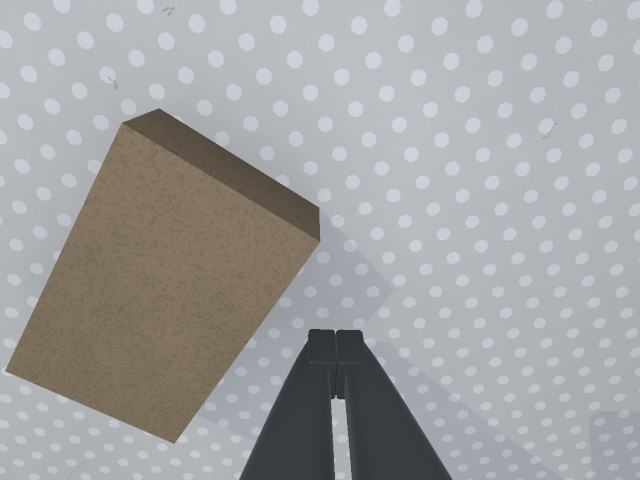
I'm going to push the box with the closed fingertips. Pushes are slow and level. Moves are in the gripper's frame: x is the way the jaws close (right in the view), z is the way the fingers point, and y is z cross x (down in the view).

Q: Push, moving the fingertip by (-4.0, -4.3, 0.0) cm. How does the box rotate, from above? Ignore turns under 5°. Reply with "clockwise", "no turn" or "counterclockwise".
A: counterclockwise
